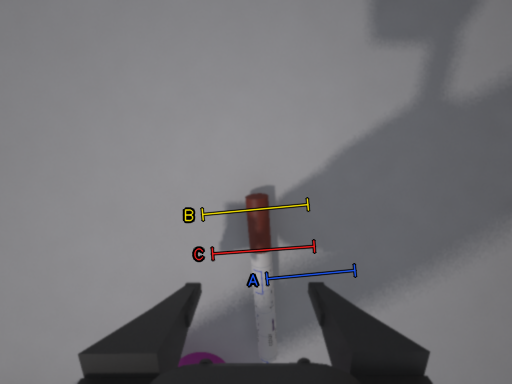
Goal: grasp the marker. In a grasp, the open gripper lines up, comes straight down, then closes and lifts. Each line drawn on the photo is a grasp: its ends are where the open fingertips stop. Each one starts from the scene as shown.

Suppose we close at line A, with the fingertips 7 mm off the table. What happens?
A finger hits the marker on the way in.

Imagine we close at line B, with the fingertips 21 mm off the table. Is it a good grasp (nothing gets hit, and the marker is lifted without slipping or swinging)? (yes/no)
no
